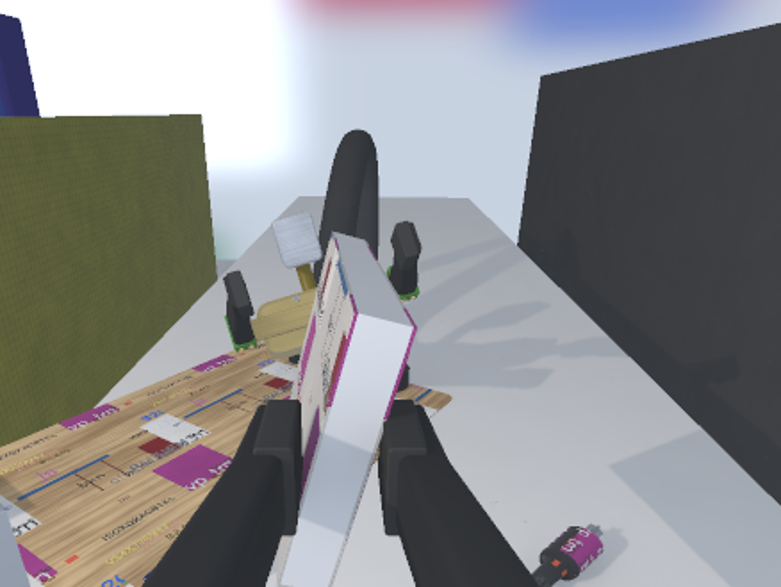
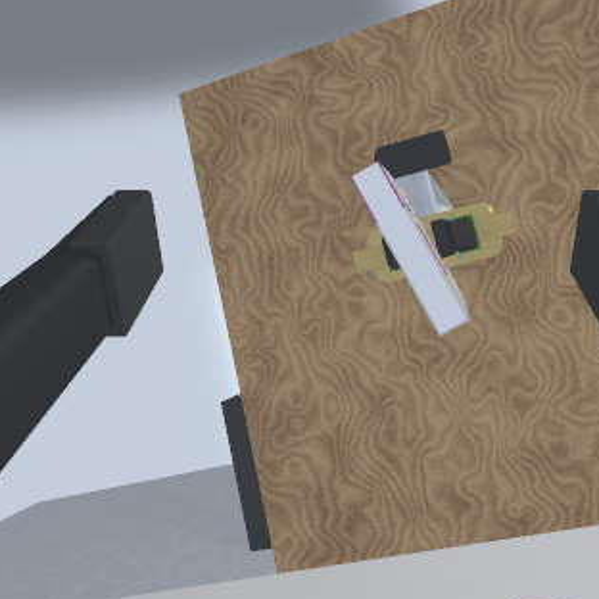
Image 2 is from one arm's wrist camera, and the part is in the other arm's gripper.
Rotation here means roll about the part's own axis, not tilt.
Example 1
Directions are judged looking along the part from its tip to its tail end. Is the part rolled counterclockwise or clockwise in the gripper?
counterclockwise

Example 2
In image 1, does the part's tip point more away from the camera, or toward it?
away

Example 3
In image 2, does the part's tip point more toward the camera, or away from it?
toward

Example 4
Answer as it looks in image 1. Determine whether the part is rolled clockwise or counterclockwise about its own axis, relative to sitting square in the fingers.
clockwise
